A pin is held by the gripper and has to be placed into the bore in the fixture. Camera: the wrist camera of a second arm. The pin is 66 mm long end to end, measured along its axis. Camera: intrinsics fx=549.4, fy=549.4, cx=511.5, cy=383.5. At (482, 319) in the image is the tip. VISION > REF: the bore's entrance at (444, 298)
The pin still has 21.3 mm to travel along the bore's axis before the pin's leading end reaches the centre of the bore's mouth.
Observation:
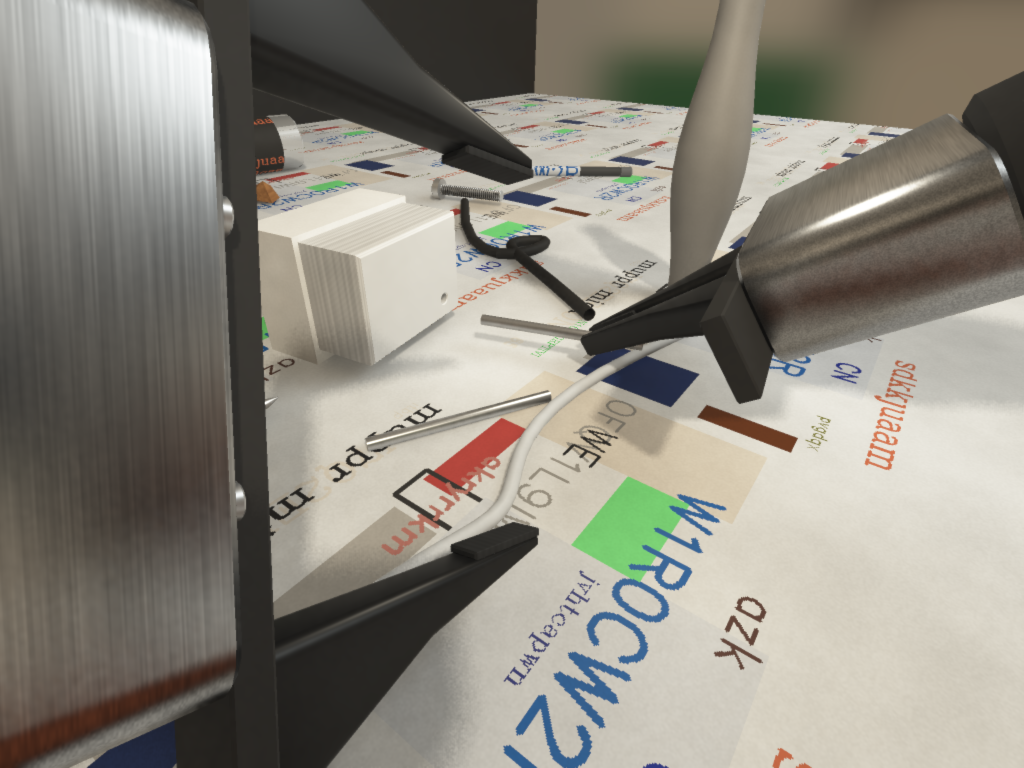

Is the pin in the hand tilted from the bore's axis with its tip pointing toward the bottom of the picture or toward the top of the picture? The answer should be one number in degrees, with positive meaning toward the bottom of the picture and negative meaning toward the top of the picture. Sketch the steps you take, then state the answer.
Tip at (482, 319)
50 mm back along its center line: (601, 338)
If it were straight, that would be at (595, 348)
The difference has a component of 11.6 px toward the top of the picture
At about 2.61 px/mm, that's 11.6 / 2.61 = 4.4 mm
Its back end leans asin(4.4 / 50) = 5° that way, so its tip points toward the bottom of the picture
Answer: 5
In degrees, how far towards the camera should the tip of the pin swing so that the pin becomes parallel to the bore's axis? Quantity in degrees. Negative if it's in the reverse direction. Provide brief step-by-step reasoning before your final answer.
If it were straight, the pin would be seen about 63° from end-on
It's seen about 70° from end-on
Its back end leans 70 - 63 = 7° further from the camera, so its tip points nearer to the camera
Answer: -7
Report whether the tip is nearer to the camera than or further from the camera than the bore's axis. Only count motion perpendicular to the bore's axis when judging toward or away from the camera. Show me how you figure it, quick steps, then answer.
Tip at (482, 319), bore at (444, 298)
Gap along the axis ≈ 21.3 mm
Pushed straight in, it lands at (439, 308)
Its miss has a component of 2.7 px nearer to the camera
Scale that way ≈ 1.24 px/mm
Offset = 2.7 / 1.24 = 2.2 mm
Answer: nearer
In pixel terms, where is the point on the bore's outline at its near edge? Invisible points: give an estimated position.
(441, 297)
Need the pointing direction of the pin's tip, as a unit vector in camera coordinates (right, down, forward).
[-0.95, -0.18, 0.27]
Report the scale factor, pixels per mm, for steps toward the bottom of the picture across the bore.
2.3
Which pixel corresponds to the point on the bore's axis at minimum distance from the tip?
(487, 309)
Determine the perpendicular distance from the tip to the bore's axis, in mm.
5.1 mm
